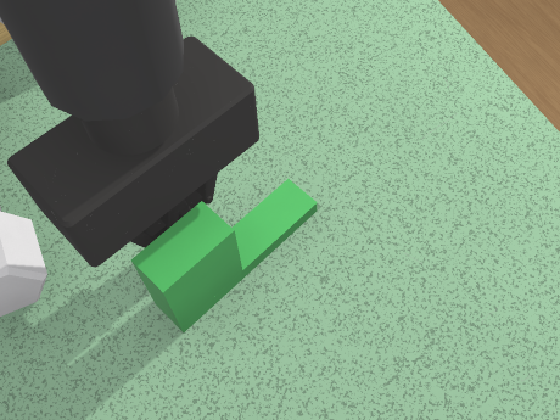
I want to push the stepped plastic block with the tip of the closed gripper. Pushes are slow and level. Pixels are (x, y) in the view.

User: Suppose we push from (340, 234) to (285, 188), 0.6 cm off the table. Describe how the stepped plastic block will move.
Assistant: It slides, and turns counterclockwise by about 25° (seen from above).
